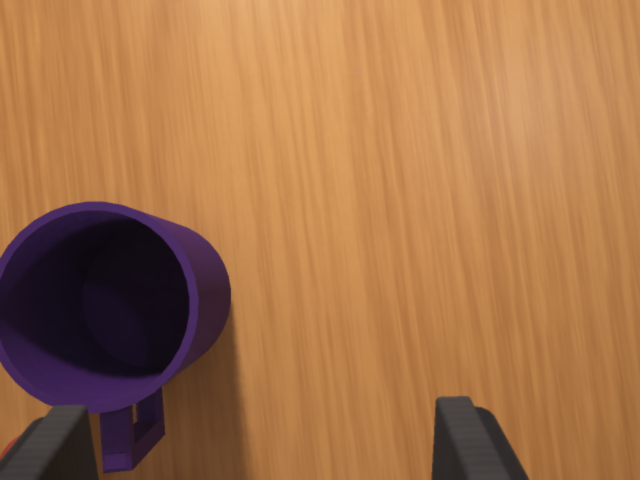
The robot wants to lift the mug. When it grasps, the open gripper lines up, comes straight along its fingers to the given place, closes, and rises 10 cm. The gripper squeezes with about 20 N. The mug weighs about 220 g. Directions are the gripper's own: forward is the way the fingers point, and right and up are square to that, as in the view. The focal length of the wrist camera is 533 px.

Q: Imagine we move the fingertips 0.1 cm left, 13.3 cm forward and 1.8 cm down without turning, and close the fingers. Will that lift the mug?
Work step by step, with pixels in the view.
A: Open fingertips: (216, 285) and (362, 282)
Their height above the table: 5.9 cm
Way in: a finger hits the mug at (191, 339).
Answer: No

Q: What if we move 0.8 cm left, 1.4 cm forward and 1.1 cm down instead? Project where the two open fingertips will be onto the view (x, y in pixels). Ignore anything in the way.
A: (89, 457) and (380, 450)

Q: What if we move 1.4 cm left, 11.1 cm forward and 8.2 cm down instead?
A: (187, 442) and (335, 438)
